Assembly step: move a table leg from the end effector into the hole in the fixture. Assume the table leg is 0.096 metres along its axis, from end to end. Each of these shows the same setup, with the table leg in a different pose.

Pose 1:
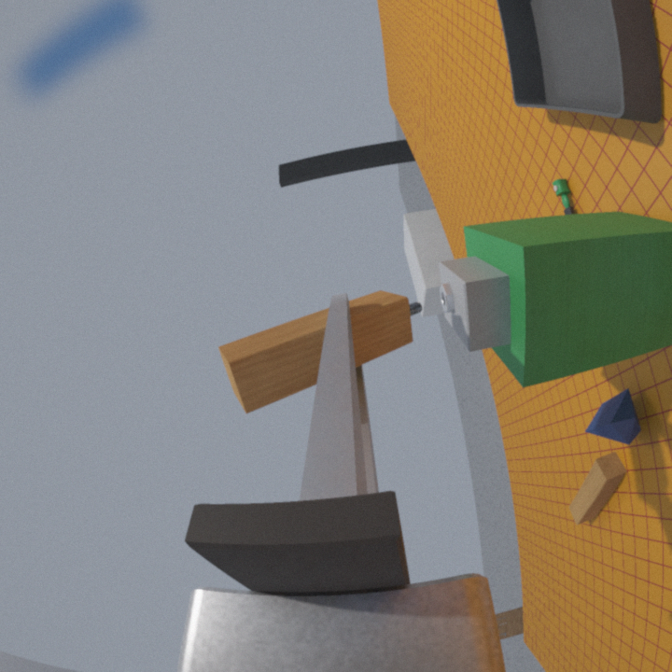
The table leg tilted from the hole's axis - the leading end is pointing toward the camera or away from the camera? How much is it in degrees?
away, 31°
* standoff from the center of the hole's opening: 13.3 mm

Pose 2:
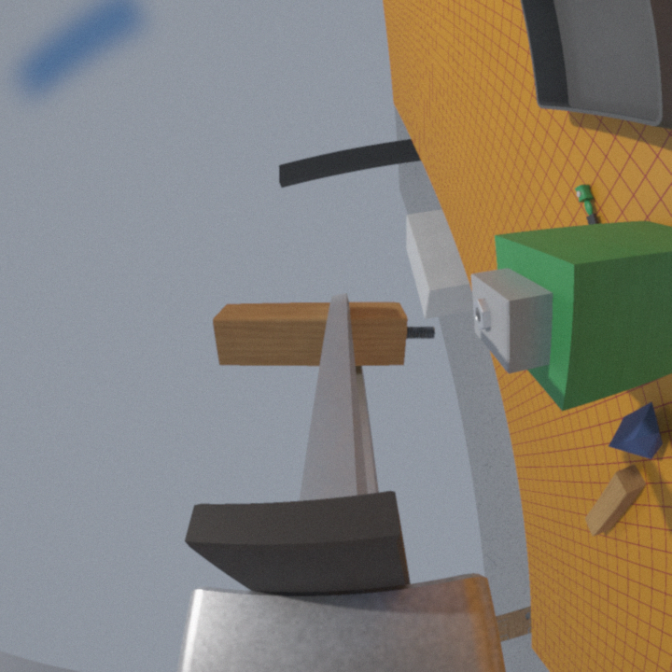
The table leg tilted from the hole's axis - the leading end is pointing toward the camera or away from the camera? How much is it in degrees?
away, 6°
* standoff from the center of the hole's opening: 23.1 mm

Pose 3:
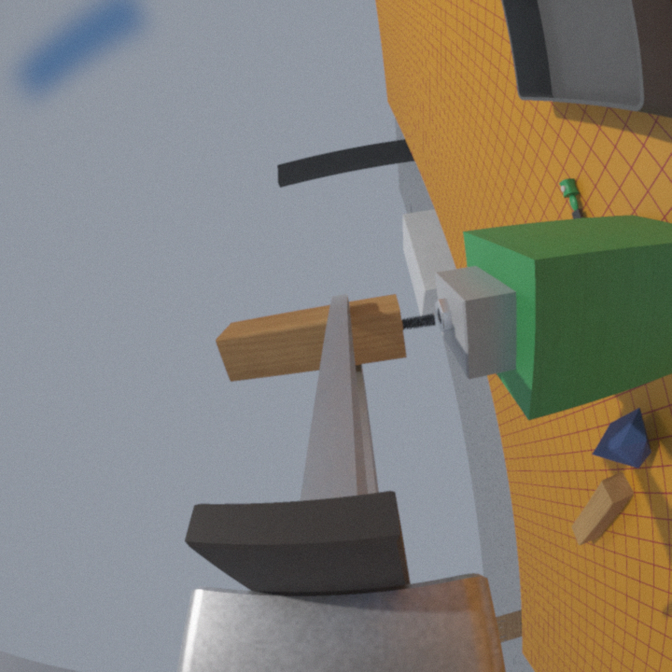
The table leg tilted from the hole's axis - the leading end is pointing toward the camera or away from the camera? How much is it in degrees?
toward, 2°
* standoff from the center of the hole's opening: 2.4 mm

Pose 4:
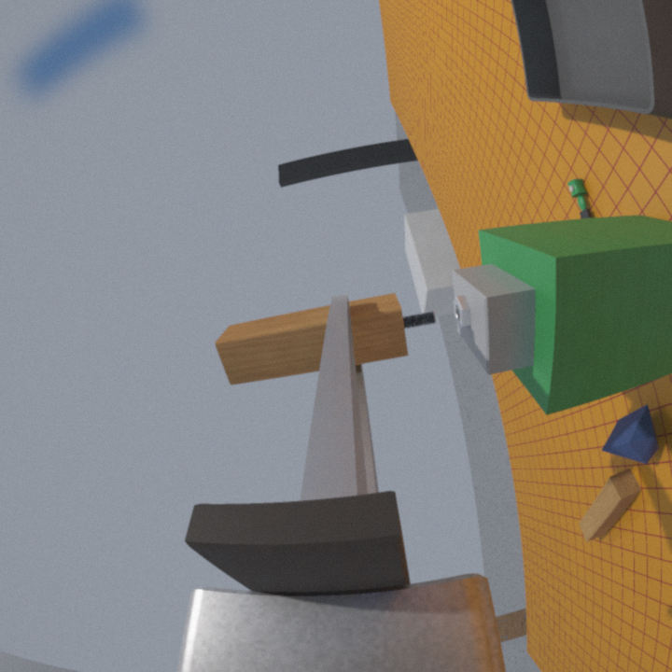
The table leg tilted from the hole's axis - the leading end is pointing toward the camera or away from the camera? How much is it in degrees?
0°
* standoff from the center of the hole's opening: 11.0 mm

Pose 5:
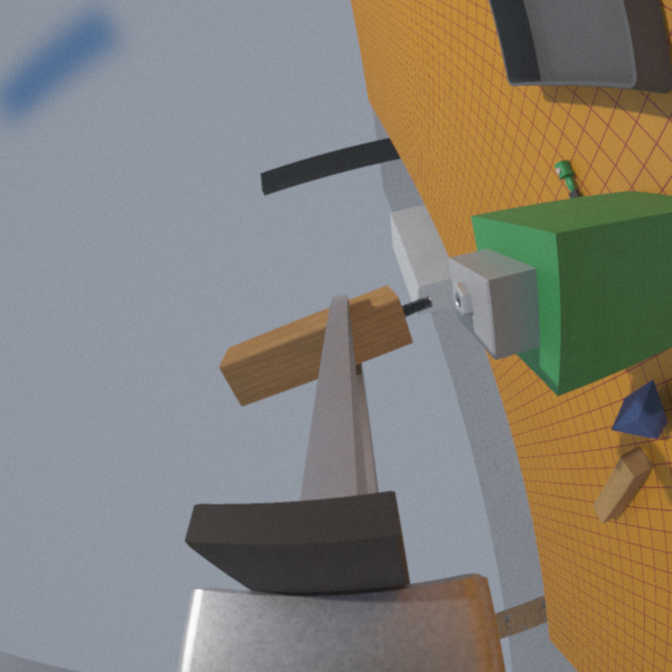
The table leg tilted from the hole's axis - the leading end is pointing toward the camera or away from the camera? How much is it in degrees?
away, 2°
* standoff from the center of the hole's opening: 11.1 mm

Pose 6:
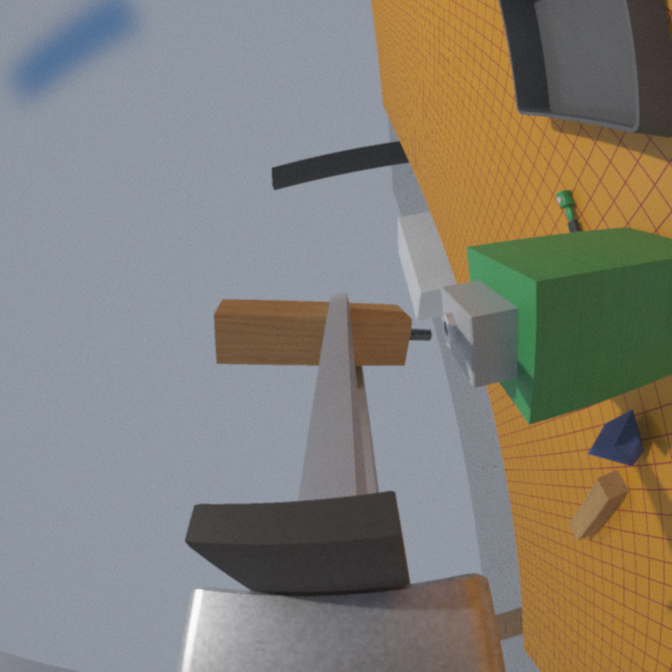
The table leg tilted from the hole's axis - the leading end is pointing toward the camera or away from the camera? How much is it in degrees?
away, 16°
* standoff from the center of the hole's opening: 7.9 mm
